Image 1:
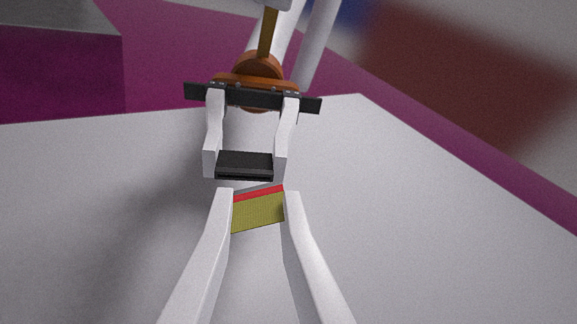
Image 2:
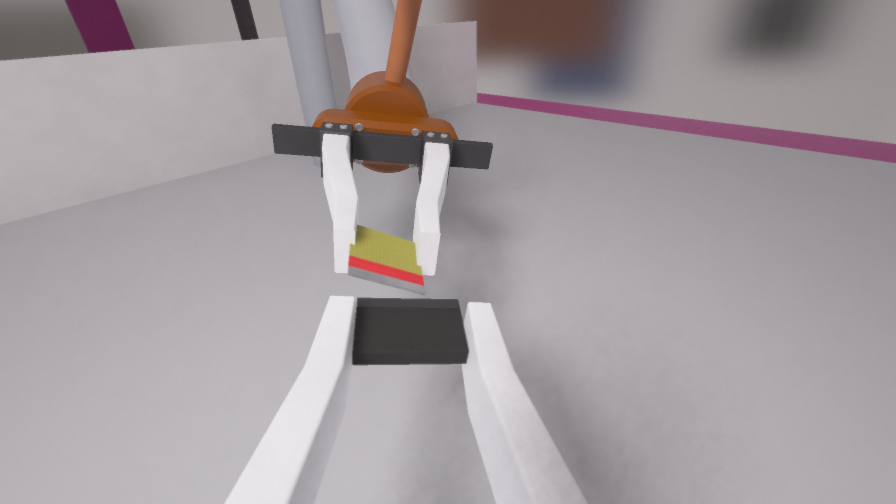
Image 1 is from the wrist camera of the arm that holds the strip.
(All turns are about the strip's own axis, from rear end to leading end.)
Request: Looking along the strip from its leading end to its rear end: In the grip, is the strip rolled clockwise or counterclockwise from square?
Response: Clockwise
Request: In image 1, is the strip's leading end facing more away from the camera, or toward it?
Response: Away
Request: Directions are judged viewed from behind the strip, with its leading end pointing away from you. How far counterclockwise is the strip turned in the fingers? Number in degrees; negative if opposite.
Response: 19
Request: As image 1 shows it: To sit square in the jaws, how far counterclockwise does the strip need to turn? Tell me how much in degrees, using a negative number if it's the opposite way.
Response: -19
